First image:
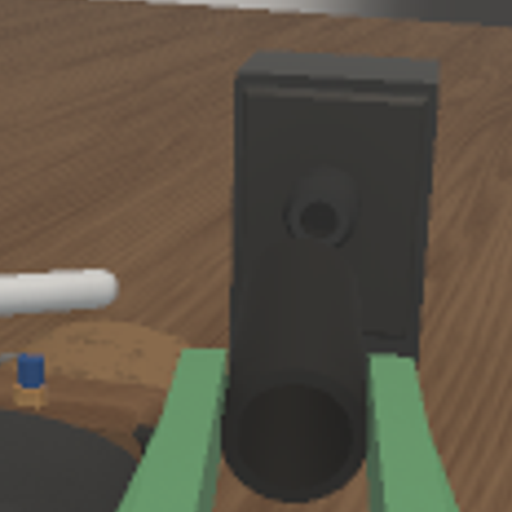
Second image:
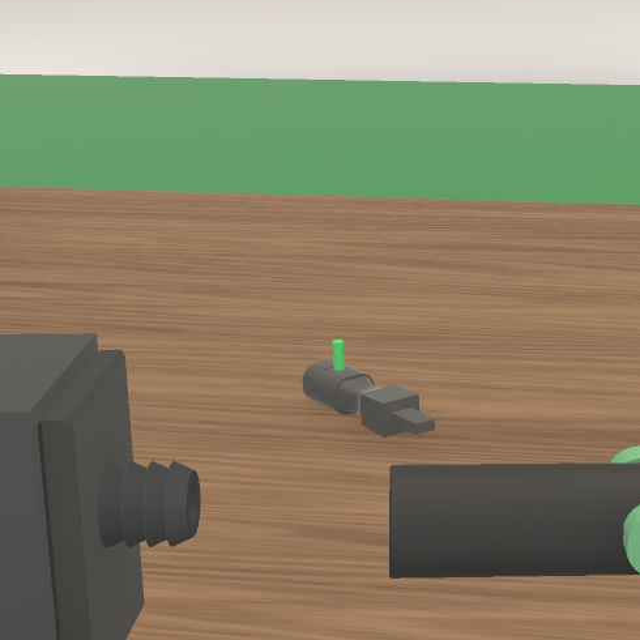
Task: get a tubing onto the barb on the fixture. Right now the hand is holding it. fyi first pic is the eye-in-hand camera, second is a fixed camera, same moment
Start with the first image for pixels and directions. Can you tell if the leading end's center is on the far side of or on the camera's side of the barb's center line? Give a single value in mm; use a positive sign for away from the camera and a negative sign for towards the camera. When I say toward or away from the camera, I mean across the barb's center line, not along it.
3.0
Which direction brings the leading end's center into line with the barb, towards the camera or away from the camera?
towards
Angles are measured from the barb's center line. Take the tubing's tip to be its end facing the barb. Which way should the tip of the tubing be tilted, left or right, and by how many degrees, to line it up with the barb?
Right, 5.4 degrees
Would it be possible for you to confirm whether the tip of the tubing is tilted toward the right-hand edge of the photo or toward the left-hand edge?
It is tilted toward the left-hand edge.
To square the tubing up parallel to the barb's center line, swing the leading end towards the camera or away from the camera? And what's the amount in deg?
away, 0.7°
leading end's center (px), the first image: (300, 291)
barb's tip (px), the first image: (318, 220)
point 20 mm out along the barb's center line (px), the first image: (307, 254)
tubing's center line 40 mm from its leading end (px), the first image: (295, 414)
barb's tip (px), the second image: (193, 503)
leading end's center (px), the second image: (389, 521)
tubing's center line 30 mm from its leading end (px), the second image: (595, 519)
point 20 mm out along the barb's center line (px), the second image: (331, 502)
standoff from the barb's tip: 28.3 mm
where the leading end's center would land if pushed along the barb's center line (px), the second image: (194, 523)
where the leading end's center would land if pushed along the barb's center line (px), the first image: (317, 238)
